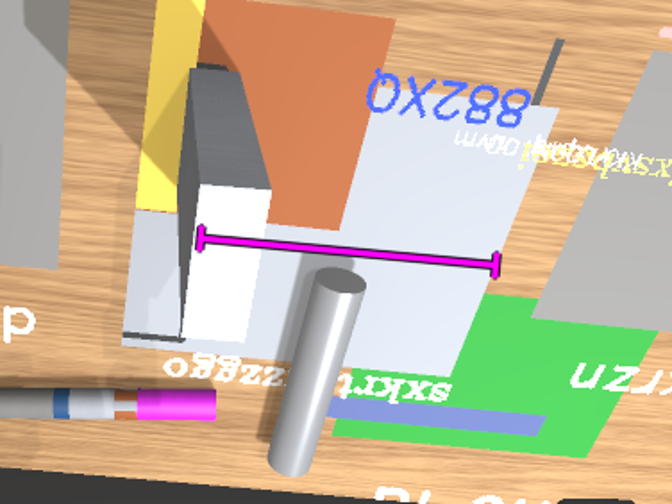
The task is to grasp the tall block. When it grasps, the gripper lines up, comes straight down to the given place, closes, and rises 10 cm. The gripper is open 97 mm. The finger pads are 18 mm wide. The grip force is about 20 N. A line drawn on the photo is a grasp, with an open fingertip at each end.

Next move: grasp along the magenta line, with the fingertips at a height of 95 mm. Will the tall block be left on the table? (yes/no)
yes
